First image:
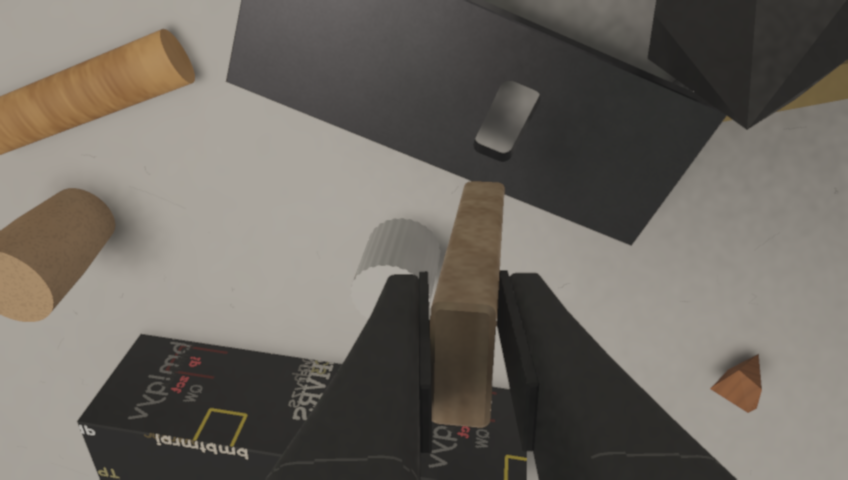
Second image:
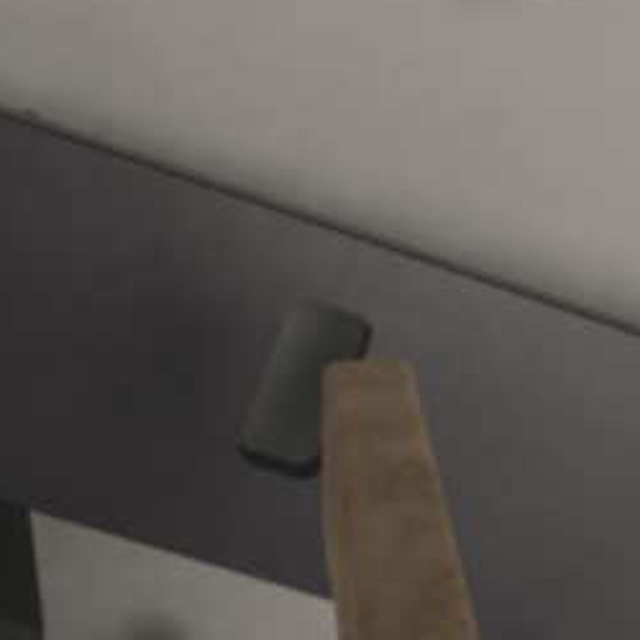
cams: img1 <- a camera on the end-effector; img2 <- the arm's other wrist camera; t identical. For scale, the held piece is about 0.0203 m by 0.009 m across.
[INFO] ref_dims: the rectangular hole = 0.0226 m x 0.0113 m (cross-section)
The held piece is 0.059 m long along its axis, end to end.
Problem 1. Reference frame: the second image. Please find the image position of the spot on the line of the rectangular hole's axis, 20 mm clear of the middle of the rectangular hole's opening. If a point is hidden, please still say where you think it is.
[318, 445]
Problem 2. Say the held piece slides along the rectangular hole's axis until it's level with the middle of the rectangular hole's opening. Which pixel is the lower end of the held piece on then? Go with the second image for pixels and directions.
[331, 334]
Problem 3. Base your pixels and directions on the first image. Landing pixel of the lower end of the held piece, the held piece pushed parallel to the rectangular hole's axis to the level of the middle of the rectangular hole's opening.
[492, 146]
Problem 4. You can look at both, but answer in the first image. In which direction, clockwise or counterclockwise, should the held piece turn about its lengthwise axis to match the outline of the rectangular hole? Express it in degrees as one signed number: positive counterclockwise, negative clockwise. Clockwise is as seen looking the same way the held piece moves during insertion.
-22
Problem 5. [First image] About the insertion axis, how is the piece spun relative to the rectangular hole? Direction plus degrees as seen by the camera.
CCW 22°
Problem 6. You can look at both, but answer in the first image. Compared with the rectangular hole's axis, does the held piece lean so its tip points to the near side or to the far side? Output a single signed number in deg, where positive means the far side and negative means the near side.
13
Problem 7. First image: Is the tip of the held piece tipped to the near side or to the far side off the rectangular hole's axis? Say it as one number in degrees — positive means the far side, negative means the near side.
13
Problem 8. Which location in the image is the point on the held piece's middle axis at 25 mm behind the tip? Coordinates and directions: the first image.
[475, 269]
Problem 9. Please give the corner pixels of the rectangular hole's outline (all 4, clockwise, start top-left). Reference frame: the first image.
[504, 77], [544, 94], [507, 164], [470, 149]
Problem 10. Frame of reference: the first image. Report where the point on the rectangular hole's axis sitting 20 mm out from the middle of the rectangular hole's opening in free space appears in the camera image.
[502, 157]
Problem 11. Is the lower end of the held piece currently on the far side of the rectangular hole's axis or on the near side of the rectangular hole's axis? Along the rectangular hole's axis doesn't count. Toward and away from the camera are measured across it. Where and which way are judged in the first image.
Far side
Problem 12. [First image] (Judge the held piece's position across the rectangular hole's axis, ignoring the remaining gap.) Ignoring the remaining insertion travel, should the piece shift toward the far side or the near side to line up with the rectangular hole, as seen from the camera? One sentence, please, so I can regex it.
It should shift toward the near side.
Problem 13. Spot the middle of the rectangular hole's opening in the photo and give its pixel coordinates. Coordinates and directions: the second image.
[305, 390]
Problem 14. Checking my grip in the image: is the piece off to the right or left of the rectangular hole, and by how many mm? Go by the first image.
Left, 3.0 mm
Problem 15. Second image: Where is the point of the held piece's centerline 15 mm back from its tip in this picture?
[382, 532]
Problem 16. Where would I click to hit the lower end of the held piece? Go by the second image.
[365, 442]
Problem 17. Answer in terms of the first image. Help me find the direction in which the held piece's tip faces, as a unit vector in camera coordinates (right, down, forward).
[0.13, -0.37, 0.92]
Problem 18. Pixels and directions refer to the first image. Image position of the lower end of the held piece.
[482, 224]
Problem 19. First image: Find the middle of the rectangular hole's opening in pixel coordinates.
[505, 122]
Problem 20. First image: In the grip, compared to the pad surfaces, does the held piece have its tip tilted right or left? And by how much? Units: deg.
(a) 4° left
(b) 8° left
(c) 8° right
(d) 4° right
c
